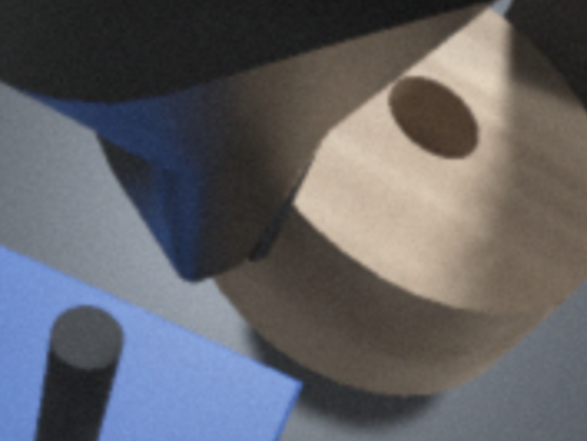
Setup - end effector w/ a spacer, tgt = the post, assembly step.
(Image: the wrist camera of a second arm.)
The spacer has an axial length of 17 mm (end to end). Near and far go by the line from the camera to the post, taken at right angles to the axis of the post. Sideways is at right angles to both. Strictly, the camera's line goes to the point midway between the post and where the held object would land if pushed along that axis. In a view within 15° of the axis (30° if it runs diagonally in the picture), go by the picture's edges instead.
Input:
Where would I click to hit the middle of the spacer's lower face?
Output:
[362, 215]
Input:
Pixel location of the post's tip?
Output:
[87, 336]
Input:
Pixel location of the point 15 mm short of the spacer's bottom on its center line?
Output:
[426, 128]
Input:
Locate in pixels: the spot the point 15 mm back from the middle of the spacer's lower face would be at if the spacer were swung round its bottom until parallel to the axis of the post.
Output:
[408, 116]
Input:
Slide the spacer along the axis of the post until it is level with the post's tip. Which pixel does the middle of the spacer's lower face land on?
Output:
[317, 307]
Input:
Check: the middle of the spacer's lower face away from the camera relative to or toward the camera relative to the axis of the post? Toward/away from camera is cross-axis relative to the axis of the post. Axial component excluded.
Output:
away
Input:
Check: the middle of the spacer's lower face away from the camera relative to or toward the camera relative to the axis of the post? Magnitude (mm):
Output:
away, 14.9 mm
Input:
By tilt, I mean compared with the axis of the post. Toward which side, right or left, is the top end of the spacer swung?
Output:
right
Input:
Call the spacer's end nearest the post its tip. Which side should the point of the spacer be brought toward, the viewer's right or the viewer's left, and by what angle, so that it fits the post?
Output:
The viewer's right, 7°
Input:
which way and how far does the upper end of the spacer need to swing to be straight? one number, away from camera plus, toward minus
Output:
+2°
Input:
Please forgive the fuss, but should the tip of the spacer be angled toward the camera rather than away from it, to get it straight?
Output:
Yes
